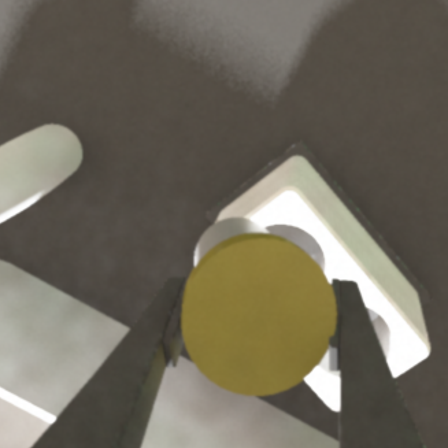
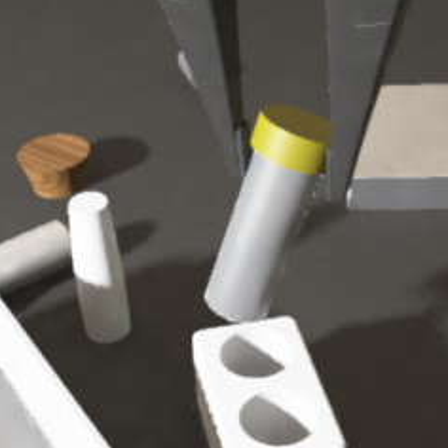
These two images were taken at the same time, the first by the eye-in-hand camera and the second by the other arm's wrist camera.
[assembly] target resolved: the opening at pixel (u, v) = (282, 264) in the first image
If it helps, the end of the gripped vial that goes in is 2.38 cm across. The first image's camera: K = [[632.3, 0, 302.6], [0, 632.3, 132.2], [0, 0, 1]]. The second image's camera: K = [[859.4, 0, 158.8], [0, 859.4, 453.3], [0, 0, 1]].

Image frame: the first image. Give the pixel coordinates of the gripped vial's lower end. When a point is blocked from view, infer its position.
[235, 257]

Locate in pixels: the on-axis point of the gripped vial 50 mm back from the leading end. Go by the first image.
[250, 293]

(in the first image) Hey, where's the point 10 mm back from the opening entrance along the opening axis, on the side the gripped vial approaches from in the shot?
[279, 279]

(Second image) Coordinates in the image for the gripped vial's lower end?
[234, 307]

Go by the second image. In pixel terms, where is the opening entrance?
[255, 353]

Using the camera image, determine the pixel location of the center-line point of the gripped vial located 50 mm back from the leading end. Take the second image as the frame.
[281, 182]

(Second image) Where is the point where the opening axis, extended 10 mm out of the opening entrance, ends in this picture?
[255, 332]

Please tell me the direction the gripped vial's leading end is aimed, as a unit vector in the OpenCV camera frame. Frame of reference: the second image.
[-0.26, 0.73, 0.63]

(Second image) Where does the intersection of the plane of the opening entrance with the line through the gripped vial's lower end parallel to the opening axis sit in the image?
[235, 332]

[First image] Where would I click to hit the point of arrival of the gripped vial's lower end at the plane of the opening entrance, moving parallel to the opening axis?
[242, 240]

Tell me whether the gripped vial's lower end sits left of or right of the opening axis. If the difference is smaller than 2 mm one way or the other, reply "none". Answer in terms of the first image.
left

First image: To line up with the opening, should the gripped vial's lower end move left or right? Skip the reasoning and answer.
right

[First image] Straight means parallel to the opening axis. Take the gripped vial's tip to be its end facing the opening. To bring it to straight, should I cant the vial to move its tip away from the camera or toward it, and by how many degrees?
Tip toward the camera, 19°

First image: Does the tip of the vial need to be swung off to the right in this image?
Yes.

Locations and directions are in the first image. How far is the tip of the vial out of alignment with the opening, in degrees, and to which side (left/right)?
8 degrees, left

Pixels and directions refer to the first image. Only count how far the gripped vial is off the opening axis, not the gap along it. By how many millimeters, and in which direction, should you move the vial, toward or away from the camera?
4 mm away from the camera

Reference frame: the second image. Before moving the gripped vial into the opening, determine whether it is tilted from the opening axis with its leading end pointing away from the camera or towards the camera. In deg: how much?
towards, 9 degrees

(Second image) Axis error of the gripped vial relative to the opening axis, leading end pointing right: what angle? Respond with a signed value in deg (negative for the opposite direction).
-19
